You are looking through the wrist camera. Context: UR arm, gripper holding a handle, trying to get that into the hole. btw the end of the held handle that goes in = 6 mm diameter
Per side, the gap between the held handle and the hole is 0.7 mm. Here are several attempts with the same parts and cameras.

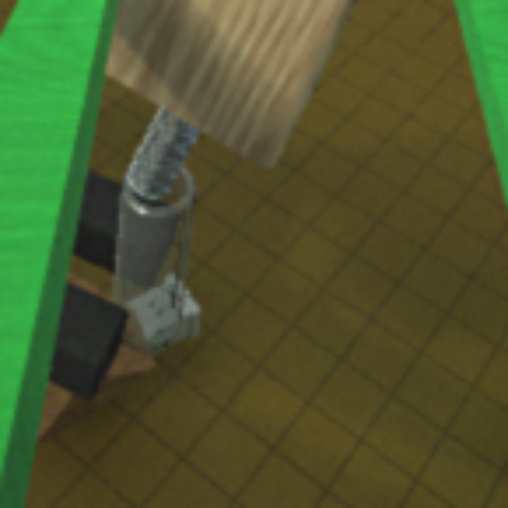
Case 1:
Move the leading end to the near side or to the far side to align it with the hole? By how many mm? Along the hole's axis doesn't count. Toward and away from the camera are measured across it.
Far side, 2.7 mm

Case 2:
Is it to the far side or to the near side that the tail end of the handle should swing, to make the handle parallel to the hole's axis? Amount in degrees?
Near side, 1°

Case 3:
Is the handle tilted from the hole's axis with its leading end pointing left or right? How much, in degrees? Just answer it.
Left, 18°
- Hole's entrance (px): [159, 185]

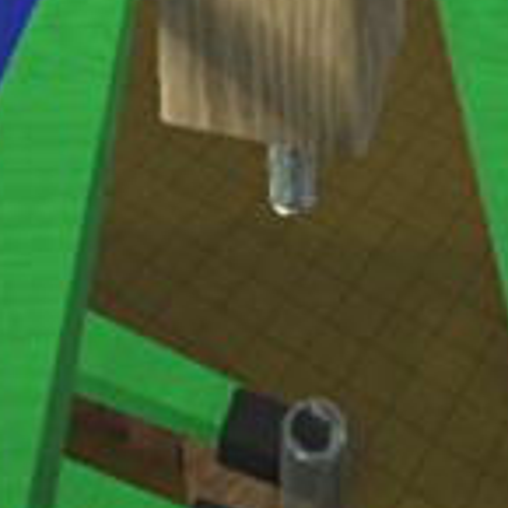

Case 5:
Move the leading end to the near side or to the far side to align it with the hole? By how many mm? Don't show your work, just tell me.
Far side, 0.7 mm

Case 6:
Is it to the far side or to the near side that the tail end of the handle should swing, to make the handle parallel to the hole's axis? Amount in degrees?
0°

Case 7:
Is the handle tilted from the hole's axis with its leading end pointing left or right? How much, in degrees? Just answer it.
Right, 1°
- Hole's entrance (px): [315, 427]

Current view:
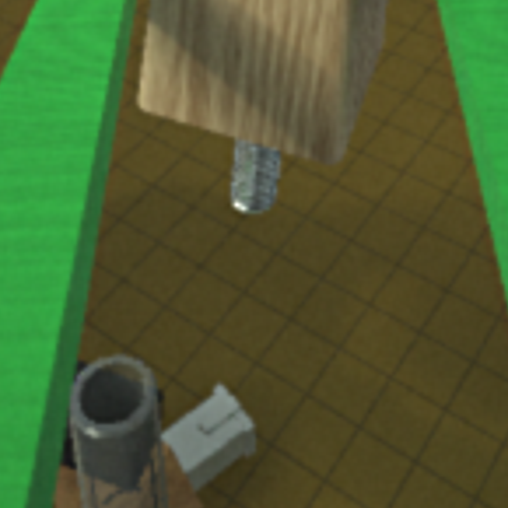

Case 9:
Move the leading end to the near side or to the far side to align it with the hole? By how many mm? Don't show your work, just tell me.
Near side, 23.3 mm

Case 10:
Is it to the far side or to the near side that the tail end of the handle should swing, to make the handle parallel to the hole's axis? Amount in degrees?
Far side, 1°

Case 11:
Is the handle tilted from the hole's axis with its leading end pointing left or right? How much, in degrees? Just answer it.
Left, 7°
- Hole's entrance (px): [112, 392]

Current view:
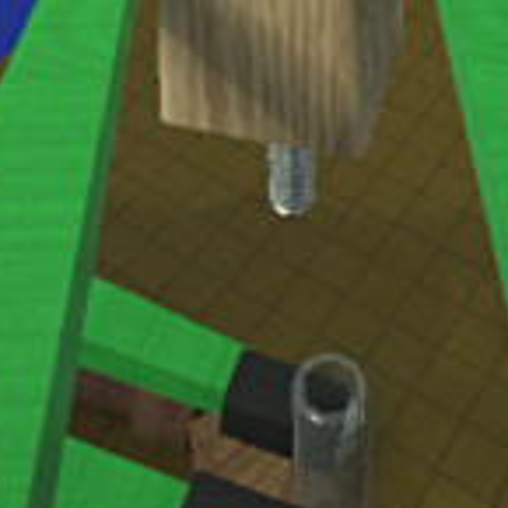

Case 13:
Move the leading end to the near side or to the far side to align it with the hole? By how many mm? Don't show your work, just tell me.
Near side, 12.0 mm

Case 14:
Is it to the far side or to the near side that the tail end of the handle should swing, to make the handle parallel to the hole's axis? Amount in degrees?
0°

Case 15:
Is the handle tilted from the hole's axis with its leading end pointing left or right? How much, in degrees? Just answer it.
0°
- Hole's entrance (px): [330, 386]

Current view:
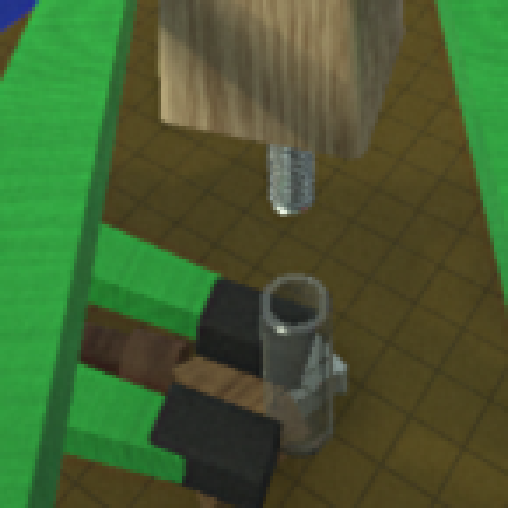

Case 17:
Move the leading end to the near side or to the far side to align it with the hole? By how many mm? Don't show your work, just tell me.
0.0 mm

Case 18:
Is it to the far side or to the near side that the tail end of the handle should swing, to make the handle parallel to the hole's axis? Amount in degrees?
0°

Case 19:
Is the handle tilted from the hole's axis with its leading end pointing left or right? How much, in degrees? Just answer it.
0°
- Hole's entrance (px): [295, 301]

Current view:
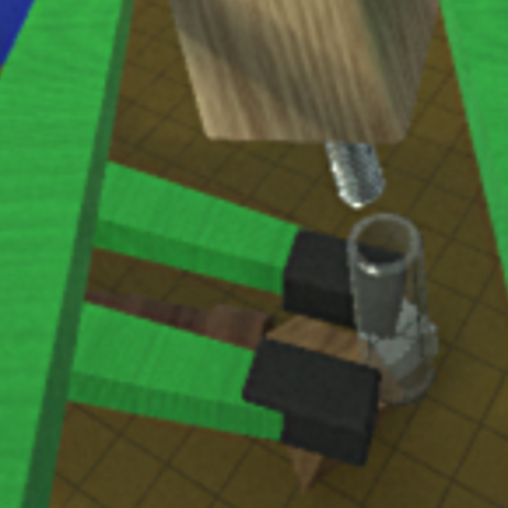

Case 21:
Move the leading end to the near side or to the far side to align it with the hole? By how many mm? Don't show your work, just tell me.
Near side, 3.3 mm

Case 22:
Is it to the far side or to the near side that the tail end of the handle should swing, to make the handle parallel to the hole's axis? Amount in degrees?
0°

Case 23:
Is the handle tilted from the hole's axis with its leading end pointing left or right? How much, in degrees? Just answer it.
Right, 8°
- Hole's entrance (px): [384, 241]

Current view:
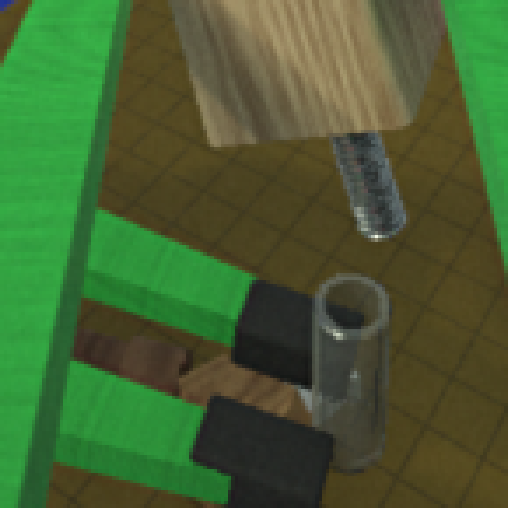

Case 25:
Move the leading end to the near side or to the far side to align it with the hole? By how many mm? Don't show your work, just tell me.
Near side, 1.5 mm

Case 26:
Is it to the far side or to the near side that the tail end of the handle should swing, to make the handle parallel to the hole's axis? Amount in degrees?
Near side, 10°

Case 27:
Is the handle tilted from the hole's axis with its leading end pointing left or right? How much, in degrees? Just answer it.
Right, 19°
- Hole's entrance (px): [352, 304]

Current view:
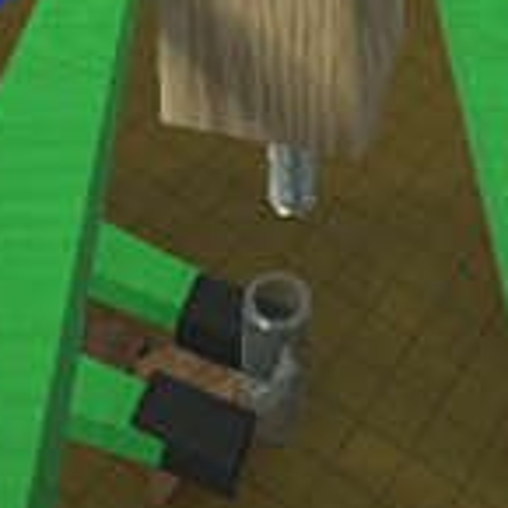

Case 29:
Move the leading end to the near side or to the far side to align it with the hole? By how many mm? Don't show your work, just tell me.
Far side, 6.6 mm

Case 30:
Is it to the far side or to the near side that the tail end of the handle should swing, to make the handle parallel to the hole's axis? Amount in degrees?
Far side, 1°

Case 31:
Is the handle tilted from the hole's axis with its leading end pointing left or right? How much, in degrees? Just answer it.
Right, 4°
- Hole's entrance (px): [278, 298]
